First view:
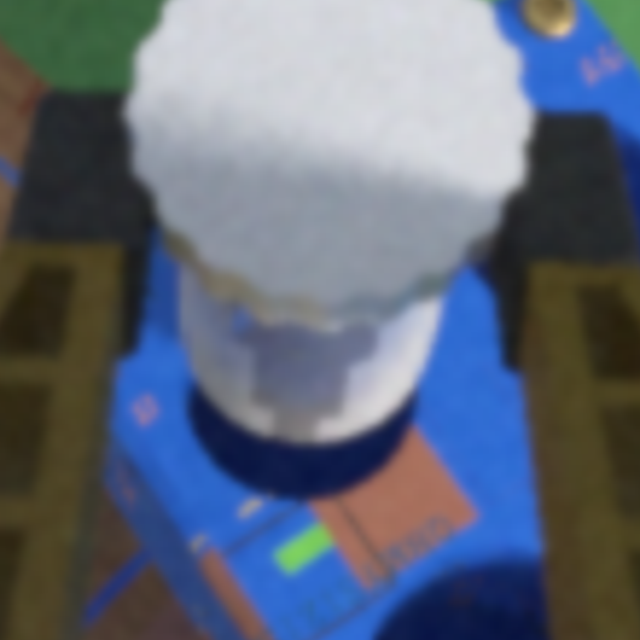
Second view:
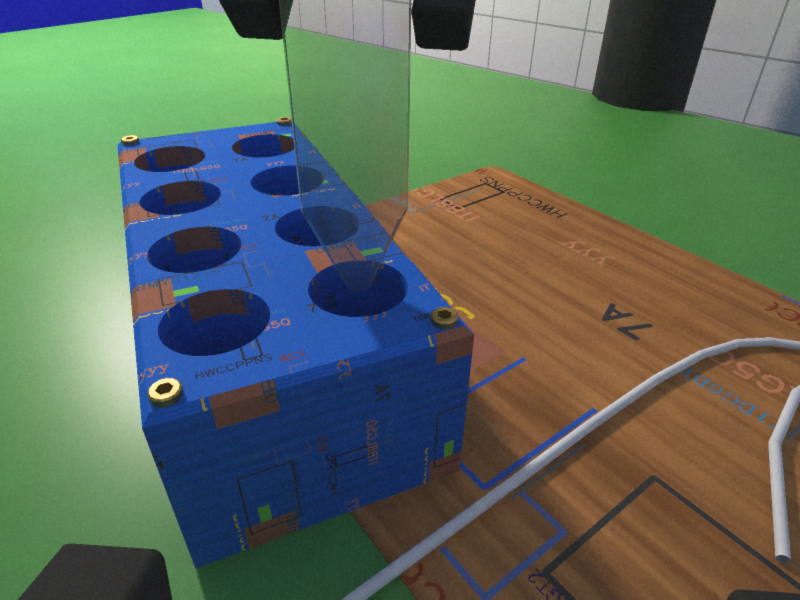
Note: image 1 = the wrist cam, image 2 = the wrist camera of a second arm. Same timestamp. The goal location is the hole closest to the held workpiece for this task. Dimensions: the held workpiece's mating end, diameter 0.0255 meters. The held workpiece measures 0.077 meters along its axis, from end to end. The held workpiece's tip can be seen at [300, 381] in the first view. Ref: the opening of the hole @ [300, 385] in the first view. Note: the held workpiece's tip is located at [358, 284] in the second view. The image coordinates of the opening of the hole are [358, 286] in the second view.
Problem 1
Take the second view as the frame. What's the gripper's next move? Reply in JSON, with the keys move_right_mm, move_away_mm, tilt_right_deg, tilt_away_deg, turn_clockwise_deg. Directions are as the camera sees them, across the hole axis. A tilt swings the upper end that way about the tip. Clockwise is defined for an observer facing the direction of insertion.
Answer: {"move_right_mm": 0.0, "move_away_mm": 0.2, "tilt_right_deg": 0, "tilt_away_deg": 0, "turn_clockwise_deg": 0}
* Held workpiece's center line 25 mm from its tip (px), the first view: [307, 312]
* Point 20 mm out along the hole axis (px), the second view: [355, 218]
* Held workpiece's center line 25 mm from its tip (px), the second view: [354, 196]
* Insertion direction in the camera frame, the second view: [-0.01, 0.81, 0.59]
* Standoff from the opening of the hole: 0.9 mm
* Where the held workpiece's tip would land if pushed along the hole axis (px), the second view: [358, 287]
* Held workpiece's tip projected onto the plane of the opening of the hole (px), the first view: [300, 383]
